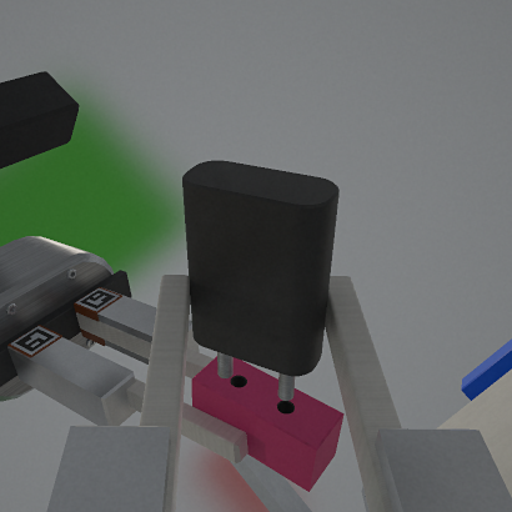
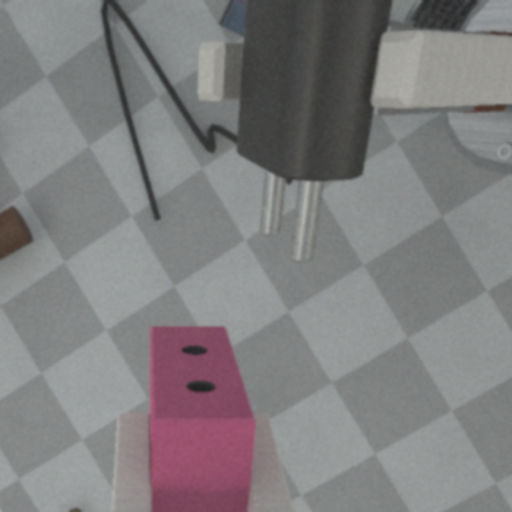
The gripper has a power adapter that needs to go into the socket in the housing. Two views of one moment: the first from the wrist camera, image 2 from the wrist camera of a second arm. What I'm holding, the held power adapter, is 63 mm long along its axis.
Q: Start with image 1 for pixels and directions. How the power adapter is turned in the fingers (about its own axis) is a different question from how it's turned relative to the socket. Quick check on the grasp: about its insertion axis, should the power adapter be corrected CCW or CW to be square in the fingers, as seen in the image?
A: CCW
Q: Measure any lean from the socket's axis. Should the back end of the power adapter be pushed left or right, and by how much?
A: Right, 2.2°
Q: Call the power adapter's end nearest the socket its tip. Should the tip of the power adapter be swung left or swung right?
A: It should be swung left.
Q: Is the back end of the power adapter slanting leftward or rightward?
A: It slants leftward.
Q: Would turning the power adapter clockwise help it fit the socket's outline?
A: Yes.
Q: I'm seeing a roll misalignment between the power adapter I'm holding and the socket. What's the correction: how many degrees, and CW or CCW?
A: 8.6° CW
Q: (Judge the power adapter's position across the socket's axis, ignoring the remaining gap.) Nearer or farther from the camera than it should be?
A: nearer
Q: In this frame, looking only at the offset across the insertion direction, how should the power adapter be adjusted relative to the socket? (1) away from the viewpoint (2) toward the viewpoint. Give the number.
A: 1
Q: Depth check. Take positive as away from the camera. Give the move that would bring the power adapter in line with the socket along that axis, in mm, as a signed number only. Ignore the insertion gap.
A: +18.4
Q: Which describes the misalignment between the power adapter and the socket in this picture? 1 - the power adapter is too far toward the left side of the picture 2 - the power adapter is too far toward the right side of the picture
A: 1
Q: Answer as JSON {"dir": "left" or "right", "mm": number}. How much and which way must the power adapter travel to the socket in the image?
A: {"dir": "right", "mm": 2.3}
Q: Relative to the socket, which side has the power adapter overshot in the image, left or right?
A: Left
